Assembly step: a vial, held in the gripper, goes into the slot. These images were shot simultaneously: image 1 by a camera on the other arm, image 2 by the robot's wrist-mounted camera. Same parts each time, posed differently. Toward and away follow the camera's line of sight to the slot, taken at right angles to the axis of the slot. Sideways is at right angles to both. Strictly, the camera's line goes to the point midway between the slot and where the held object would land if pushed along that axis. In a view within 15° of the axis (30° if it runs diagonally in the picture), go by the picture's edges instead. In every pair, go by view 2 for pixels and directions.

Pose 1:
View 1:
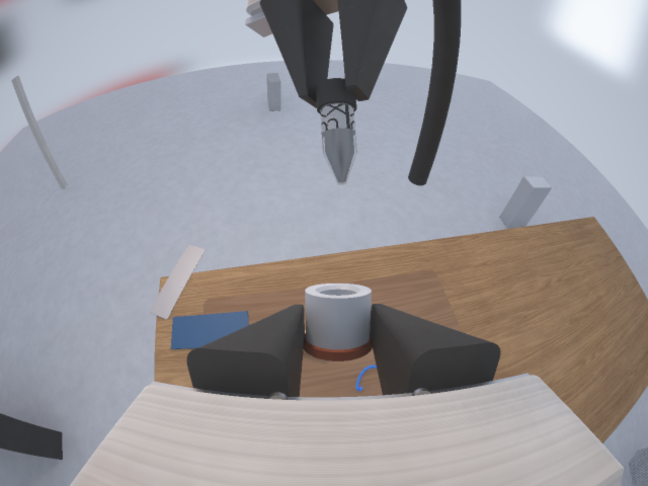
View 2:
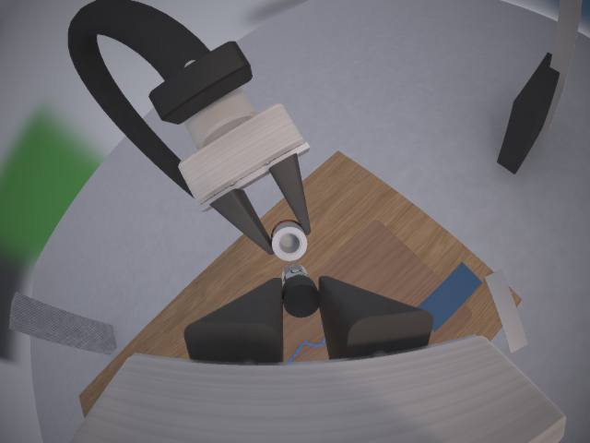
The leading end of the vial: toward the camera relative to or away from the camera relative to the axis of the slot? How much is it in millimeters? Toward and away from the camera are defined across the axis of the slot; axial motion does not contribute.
3.2 mm away
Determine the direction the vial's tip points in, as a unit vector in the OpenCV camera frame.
[-0.11, -0.21, 0.97]

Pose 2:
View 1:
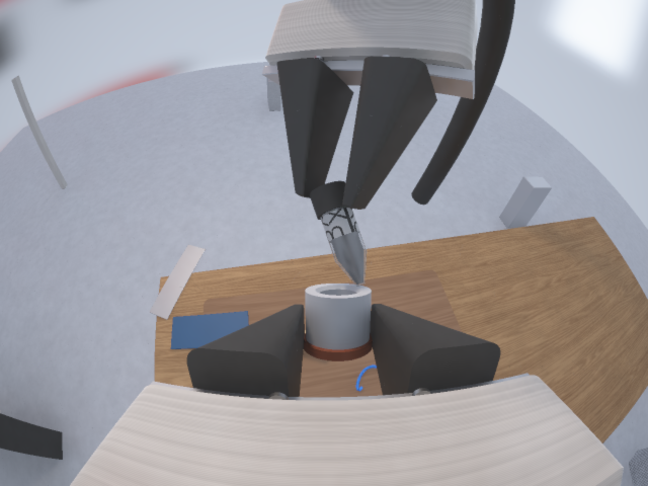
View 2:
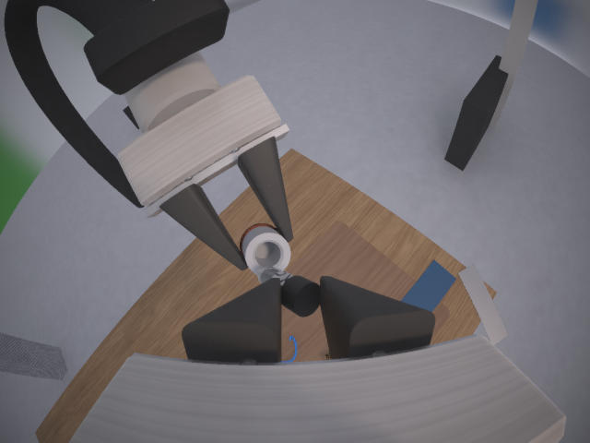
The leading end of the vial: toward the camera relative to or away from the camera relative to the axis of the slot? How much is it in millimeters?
6.2 mm away
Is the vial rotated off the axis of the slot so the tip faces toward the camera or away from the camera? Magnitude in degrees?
10° toward
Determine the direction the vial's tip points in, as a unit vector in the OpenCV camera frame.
[-0.61, -0.17, 0.77]

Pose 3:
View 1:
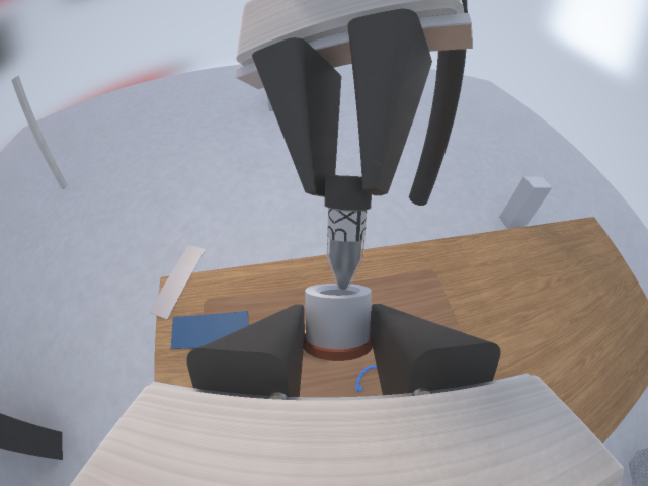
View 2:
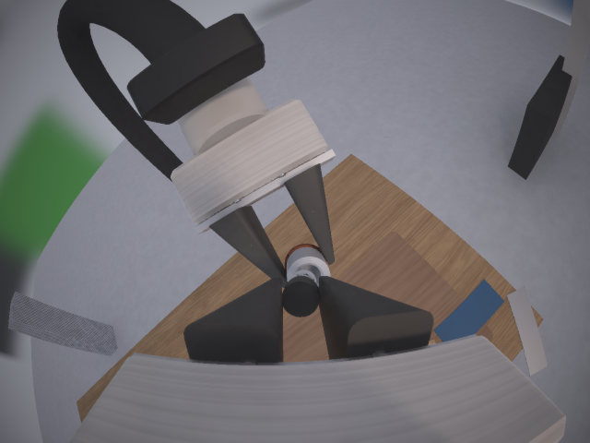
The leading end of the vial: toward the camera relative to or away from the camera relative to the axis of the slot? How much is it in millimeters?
1.2 mm toward
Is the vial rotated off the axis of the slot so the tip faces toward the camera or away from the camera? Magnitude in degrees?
10° away
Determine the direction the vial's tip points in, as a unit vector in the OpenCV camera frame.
[0.09, -0.06, 0.99]

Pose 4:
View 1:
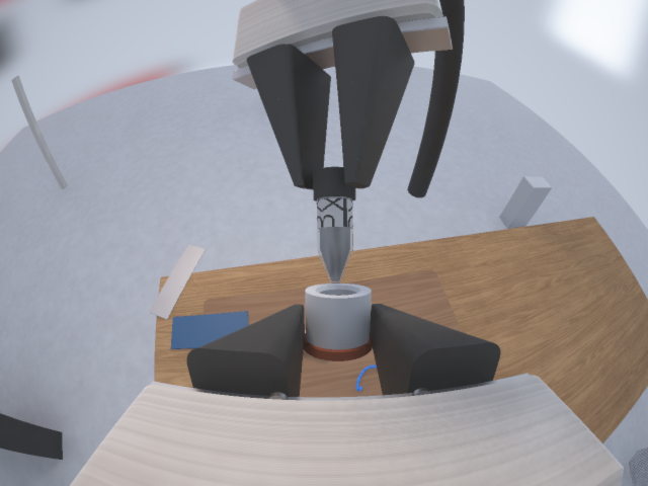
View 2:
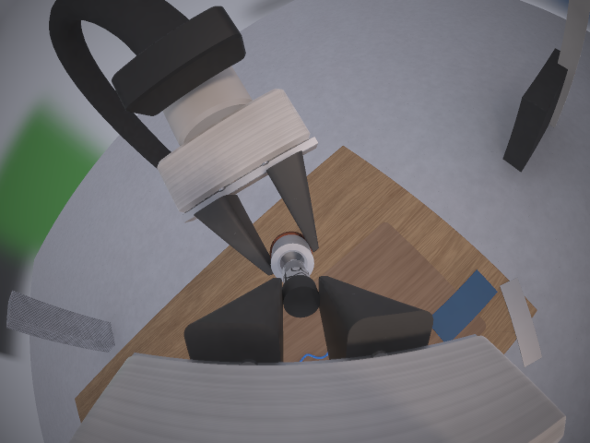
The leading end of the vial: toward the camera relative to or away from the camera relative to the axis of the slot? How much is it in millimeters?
2.8 mm toward
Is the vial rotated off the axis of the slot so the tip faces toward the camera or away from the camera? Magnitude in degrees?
4° toward
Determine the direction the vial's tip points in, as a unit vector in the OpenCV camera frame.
[-0.10, -0.30, 0.95]

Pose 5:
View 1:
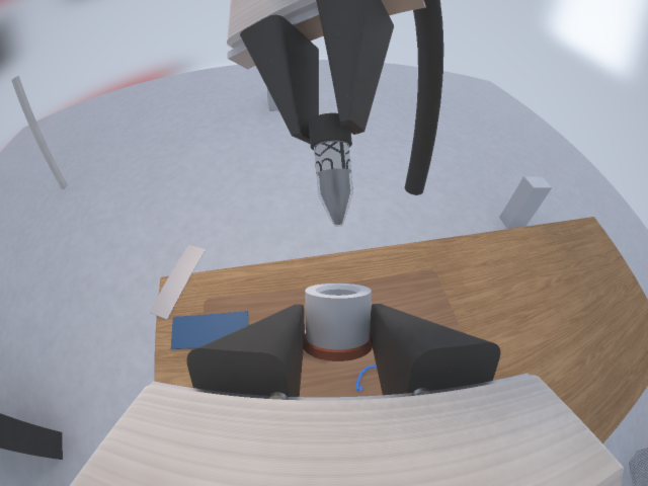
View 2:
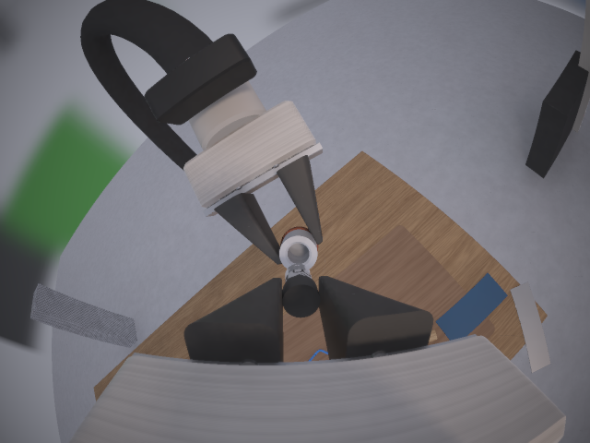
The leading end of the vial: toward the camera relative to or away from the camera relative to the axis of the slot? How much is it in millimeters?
0.1 mm toward
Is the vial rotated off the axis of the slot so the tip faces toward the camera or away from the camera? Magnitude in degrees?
1° away
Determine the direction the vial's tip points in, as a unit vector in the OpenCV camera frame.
[-0.04, -0.21, 0.98]
